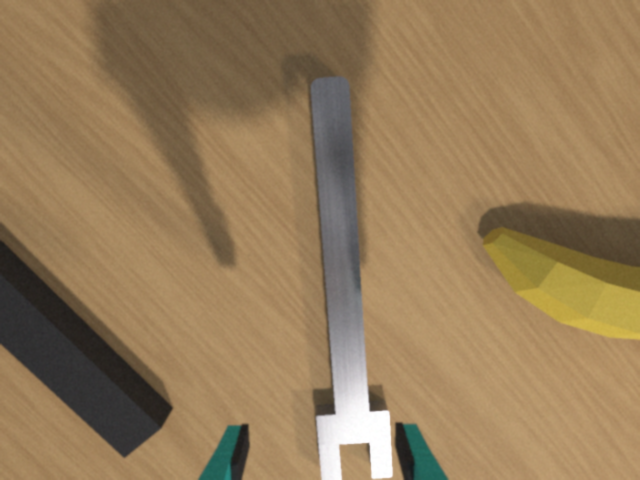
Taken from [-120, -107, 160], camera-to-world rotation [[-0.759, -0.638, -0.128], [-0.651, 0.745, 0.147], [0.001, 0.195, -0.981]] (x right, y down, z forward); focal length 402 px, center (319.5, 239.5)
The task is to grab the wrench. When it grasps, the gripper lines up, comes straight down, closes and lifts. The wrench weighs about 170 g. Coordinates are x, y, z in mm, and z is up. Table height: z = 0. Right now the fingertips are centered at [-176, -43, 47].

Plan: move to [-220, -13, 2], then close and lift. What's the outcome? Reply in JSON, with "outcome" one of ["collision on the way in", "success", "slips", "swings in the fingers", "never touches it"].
{"outcome": "success"}
